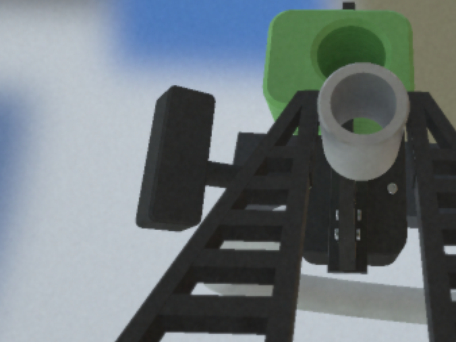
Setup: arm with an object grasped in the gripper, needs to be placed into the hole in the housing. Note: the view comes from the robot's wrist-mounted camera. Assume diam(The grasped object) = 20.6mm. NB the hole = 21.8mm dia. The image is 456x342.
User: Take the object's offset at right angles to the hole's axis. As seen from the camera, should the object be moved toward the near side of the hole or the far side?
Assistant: far

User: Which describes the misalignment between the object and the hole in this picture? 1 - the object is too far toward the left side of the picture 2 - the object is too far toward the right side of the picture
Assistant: 2

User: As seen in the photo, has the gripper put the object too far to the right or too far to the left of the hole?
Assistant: It has put it too far to the right.

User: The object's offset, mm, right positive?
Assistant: 2.9 mm
